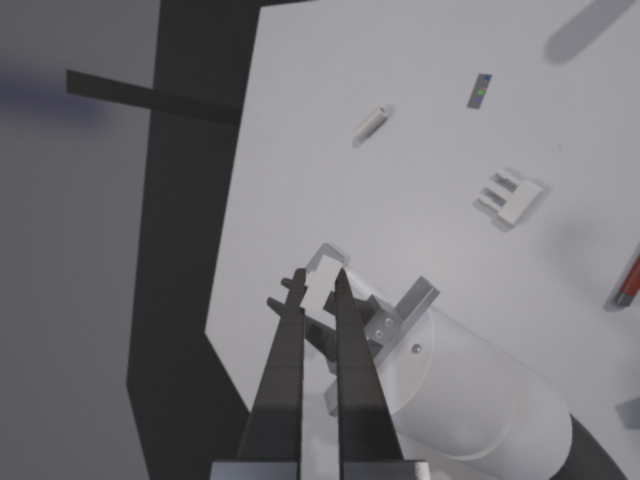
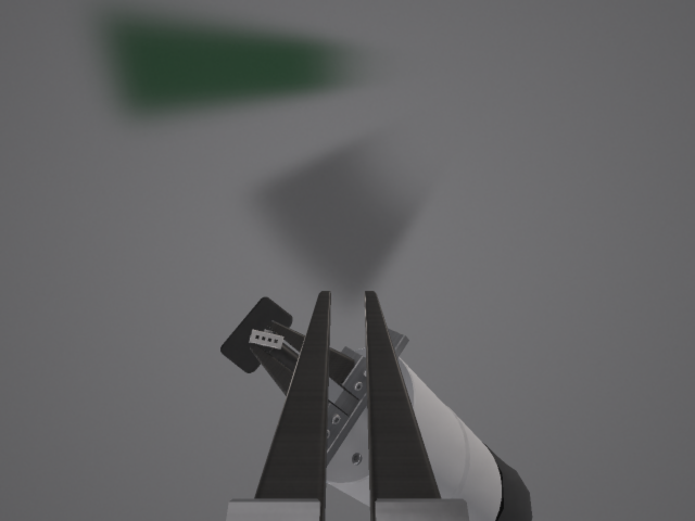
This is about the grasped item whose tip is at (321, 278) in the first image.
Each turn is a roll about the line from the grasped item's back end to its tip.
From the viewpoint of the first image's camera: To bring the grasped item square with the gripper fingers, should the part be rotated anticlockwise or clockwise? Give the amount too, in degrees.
anticlockwise, 24 degrees

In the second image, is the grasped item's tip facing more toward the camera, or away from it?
toward

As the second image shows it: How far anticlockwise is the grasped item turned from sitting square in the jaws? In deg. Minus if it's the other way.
+24
